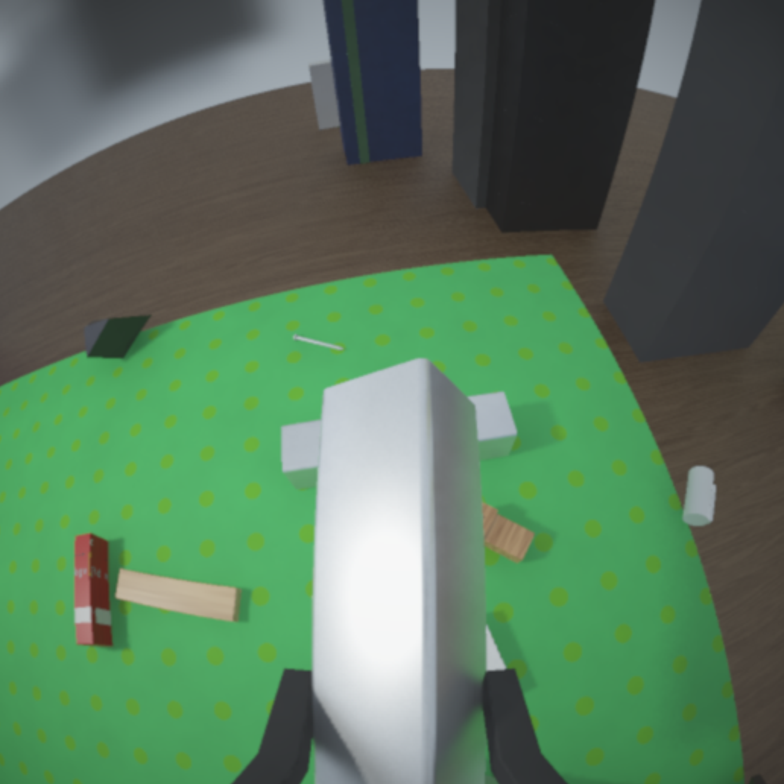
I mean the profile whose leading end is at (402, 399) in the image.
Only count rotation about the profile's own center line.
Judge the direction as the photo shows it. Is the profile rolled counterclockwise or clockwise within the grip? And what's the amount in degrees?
32 degrees counterclockwise

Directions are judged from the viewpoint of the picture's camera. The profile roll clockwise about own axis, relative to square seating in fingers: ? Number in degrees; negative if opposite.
-32
